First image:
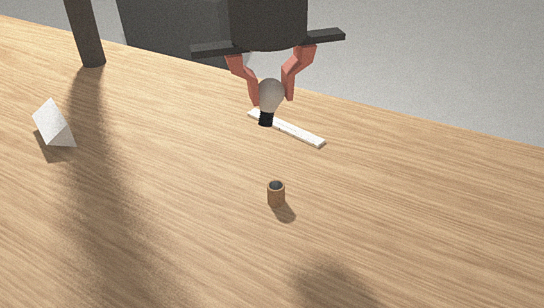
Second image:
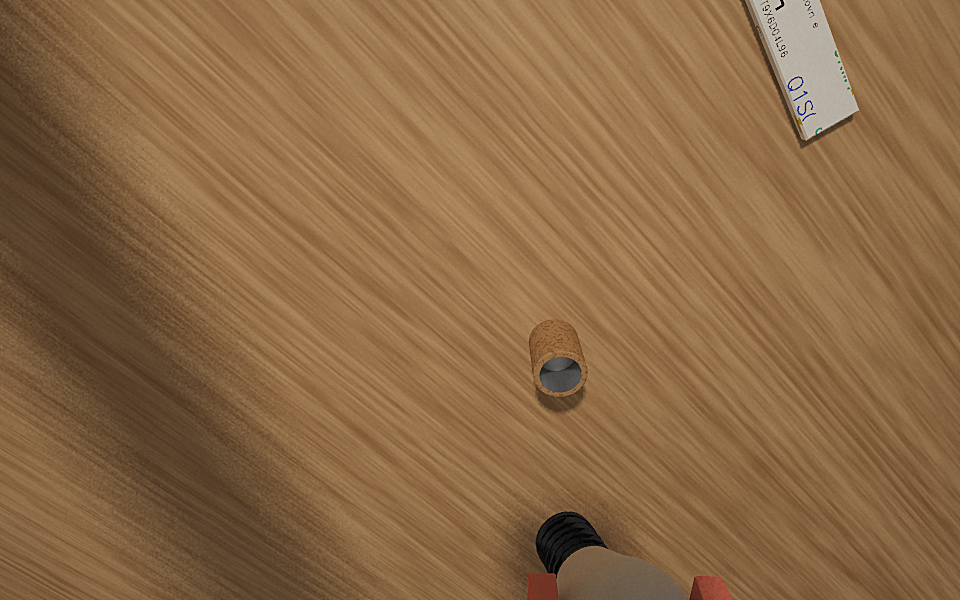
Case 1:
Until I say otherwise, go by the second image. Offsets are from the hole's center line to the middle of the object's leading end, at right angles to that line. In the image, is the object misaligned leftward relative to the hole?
Yes
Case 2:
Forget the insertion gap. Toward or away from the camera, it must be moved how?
Away from the camera
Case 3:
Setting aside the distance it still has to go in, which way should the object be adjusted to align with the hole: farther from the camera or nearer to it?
Farther
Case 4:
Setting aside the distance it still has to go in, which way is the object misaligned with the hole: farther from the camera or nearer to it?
Nearer
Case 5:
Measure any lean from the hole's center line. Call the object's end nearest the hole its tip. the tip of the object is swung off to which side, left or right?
left
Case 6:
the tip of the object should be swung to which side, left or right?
right
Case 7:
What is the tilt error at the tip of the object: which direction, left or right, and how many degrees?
Left, 17°
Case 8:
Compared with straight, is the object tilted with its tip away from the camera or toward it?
It's tilted with its tip away from the camera.
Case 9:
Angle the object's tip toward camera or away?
toward
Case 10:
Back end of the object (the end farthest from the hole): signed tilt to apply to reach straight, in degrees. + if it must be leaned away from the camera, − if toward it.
10°
